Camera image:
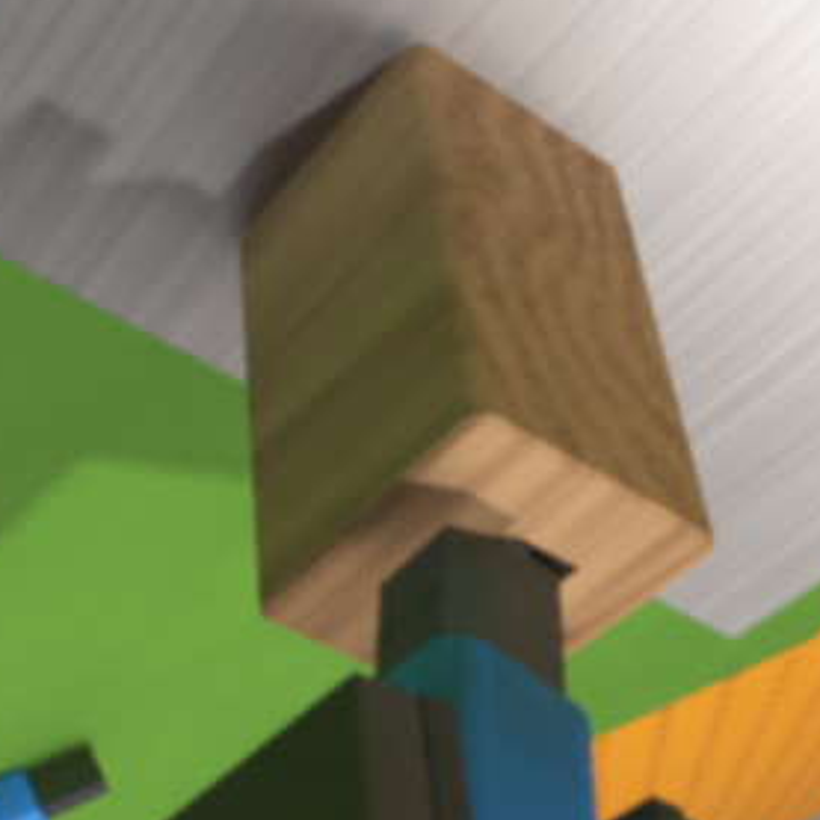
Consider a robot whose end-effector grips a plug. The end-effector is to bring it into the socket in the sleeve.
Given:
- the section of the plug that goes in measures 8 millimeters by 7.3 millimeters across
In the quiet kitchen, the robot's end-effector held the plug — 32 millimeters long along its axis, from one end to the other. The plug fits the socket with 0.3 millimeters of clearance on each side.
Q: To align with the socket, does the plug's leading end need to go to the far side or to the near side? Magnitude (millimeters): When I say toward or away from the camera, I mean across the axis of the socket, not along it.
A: 5.8 mm to the far side
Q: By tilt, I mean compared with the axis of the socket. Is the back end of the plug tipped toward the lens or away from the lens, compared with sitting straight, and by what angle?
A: Toward the lens, 13°
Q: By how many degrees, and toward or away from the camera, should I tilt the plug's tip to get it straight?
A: 13 degrees, toward the camera.
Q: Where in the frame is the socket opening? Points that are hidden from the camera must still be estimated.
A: [481, 584]
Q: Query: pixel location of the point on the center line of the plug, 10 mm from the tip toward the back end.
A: [460, 700]
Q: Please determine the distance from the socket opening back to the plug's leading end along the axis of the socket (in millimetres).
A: 4.8
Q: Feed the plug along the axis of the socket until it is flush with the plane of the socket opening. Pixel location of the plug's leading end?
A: [452, 523]
